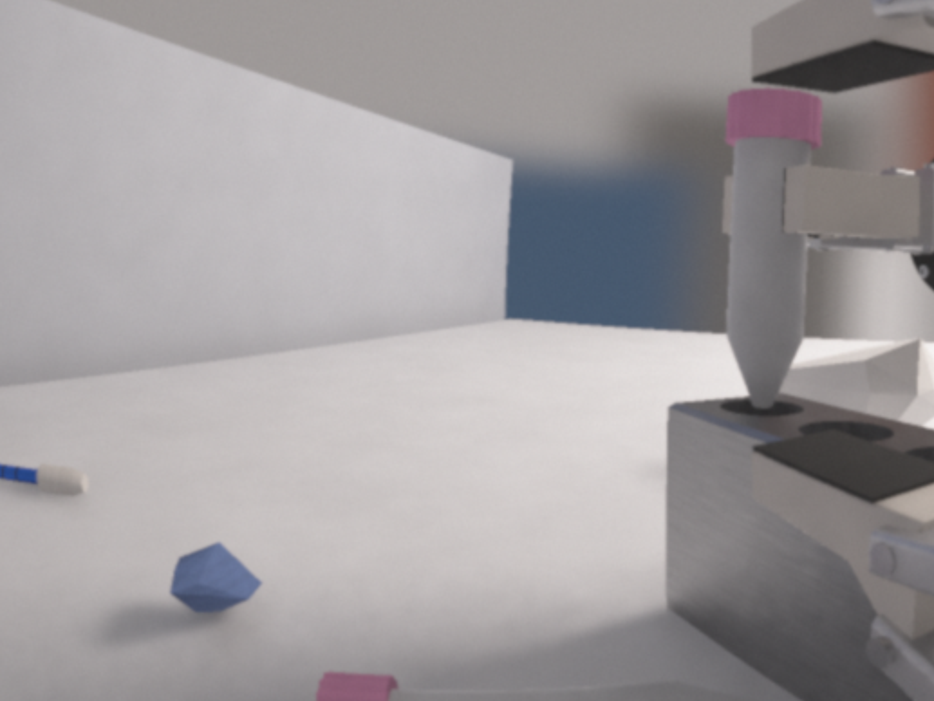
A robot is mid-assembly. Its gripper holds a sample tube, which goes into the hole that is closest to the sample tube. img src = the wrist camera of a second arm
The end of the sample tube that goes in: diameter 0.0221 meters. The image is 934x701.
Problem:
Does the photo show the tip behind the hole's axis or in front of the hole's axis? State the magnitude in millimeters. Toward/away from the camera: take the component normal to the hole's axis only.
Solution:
Can't tell exactly from this view: somewhere between 2.0 mm in front and 10.0 mm behind. A closer look or another angle would help.
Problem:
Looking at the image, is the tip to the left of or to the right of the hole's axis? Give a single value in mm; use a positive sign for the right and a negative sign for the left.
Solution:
0.2
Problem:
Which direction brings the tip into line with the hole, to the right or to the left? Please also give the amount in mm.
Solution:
0.2 mm left
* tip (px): (762, 406)
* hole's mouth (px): (761, 407)
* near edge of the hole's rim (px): (761, 416)
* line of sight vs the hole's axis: 79°
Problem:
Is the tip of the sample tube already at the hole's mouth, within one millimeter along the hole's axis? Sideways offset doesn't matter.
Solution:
yes
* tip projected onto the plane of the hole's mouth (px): (762, 406)
